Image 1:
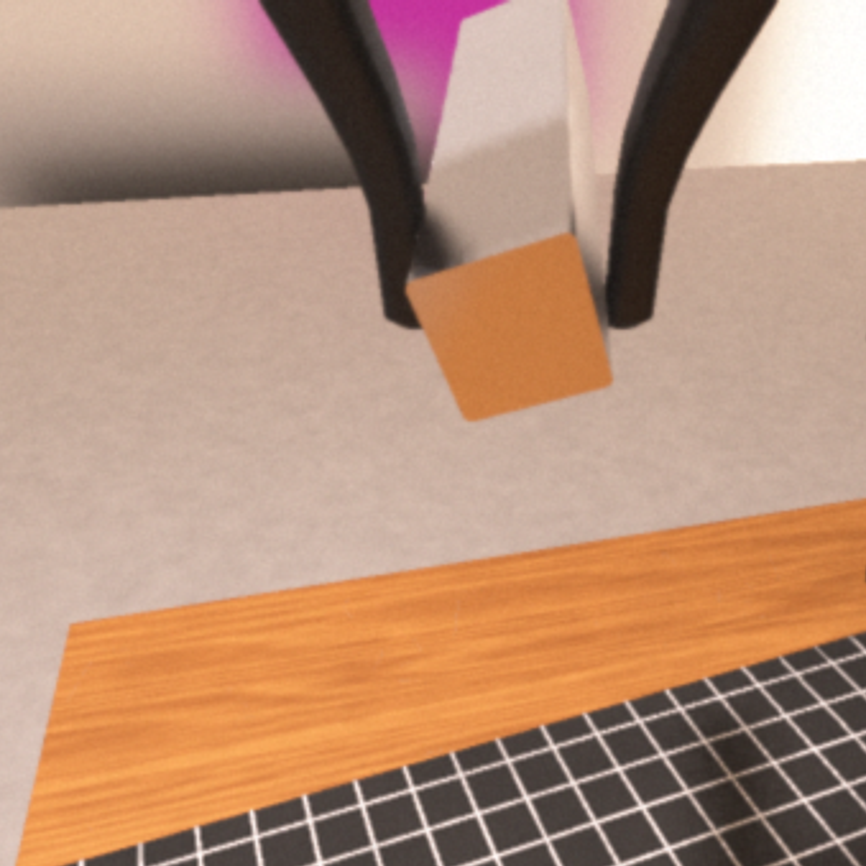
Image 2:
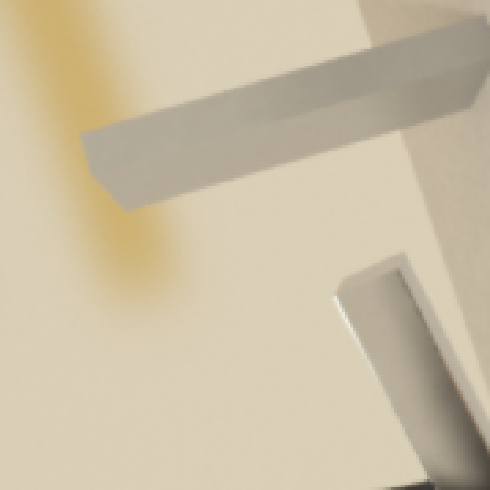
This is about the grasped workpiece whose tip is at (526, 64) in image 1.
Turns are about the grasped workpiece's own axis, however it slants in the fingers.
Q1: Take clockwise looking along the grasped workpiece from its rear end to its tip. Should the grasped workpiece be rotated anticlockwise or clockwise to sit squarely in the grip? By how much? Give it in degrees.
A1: Clockwise, 18°
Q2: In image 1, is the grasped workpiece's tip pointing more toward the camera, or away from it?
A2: Away
